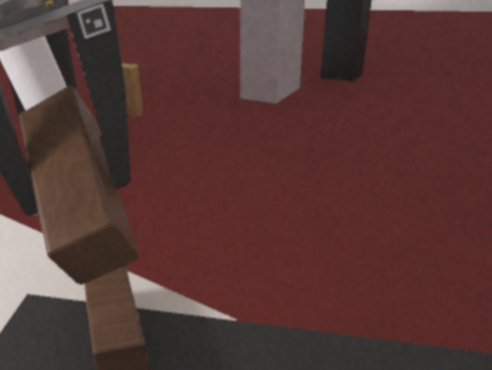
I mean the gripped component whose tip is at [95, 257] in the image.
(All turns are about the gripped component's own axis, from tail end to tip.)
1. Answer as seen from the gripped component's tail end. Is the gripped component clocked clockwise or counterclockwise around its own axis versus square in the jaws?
Clockwise

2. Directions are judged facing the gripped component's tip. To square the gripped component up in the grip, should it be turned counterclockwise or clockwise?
Clockwise

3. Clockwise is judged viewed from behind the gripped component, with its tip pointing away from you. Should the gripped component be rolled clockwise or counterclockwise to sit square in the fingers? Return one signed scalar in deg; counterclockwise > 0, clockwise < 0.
13.6
